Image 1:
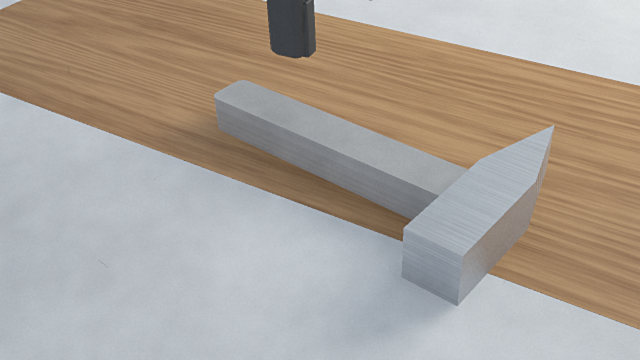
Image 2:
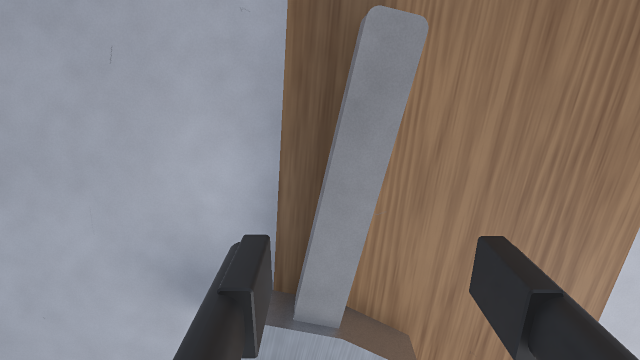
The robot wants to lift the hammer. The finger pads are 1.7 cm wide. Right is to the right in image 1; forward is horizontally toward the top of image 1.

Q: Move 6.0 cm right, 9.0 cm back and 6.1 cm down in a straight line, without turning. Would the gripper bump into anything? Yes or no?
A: Yes
